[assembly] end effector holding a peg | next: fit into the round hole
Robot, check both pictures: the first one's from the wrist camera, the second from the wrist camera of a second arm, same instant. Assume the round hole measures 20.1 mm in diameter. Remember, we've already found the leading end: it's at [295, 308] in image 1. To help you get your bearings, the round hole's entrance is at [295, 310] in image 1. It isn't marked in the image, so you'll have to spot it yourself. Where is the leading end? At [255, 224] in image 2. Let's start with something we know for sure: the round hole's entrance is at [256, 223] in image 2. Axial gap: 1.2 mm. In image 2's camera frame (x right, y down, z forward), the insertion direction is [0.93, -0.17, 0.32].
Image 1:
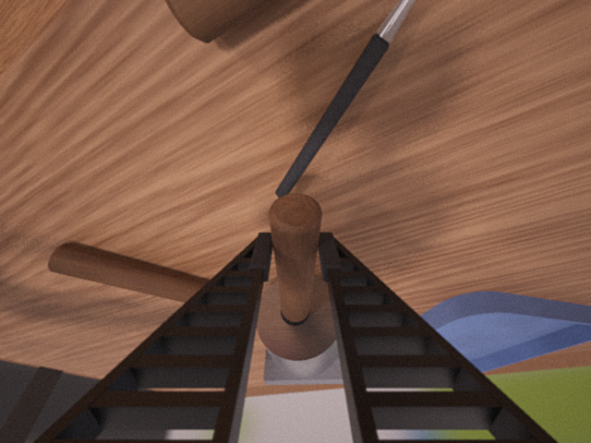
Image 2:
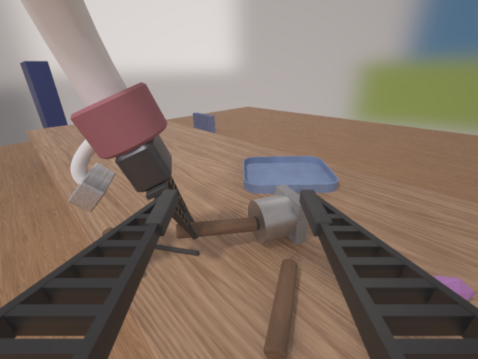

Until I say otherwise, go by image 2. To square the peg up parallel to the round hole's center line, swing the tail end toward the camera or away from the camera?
Toward
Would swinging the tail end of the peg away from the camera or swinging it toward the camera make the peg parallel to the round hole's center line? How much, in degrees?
2° toward
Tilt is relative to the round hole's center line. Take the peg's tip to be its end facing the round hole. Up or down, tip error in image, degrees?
Down 8°
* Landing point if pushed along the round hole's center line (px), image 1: [295, 309]
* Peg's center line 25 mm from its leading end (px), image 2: [238, 225]
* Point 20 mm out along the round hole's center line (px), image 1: [291, 297]
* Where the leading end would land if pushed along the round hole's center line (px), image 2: [256, 223]
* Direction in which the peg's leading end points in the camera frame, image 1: [0.00, 0.60, 0.80]
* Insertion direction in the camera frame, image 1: [0.11, 0.67, 0.73]
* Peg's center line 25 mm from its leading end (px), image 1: [295, 294]
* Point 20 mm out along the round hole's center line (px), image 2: [243, 226]
